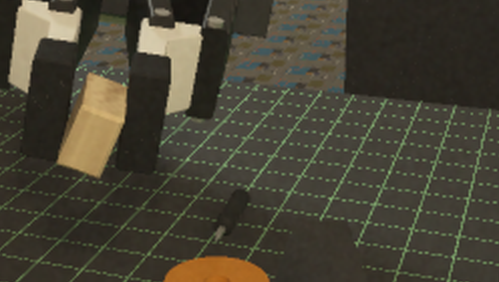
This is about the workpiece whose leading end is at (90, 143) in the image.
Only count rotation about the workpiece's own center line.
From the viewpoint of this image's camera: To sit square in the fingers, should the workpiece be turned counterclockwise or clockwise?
Counterclockwise
